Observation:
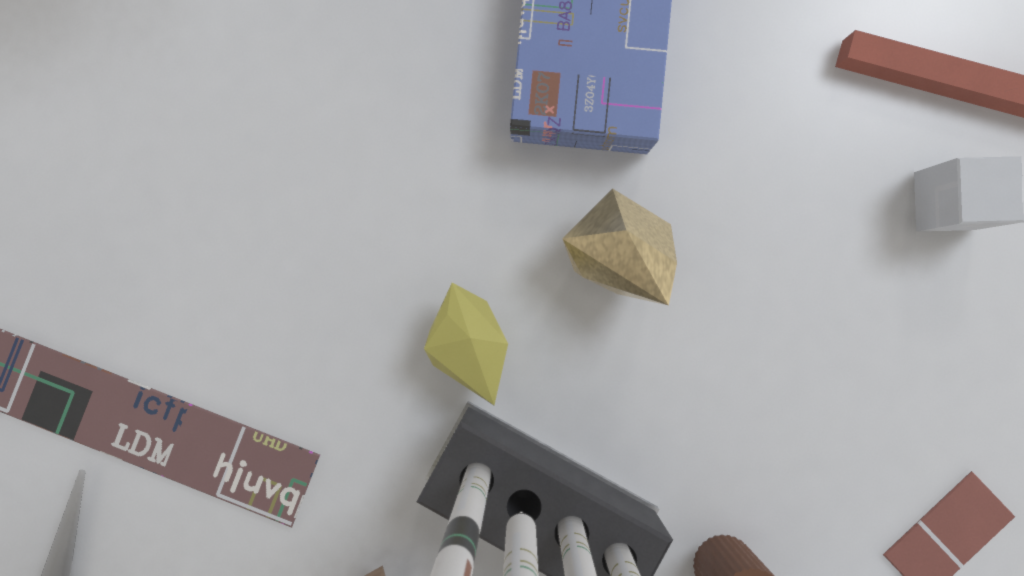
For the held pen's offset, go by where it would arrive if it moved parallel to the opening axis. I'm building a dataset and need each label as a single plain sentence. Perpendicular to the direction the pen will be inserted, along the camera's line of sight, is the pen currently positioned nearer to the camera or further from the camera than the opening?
It is positioned nearer to the camera.
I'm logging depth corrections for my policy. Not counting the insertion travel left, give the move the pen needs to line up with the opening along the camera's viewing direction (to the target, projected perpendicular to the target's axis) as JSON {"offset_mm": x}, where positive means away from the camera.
{"offset_mm": 0.8}
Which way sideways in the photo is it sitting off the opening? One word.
left
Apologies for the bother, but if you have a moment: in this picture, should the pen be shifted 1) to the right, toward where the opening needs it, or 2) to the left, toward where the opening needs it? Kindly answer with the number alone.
1
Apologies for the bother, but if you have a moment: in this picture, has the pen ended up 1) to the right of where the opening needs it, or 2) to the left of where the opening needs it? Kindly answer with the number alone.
2
